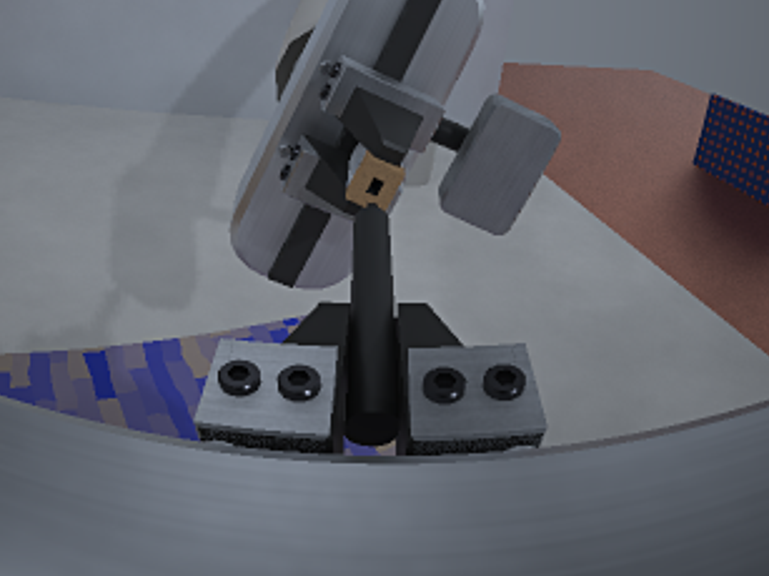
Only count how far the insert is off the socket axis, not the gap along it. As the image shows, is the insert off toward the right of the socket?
No

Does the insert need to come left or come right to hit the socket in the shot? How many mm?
Right, 1 mm

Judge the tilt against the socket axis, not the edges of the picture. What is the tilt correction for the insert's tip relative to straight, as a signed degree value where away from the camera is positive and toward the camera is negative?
+9°

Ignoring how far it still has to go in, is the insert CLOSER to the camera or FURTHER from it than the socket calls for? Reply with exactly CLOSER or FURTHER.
FURTHER

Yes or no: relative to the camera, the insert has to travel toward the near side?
Yes
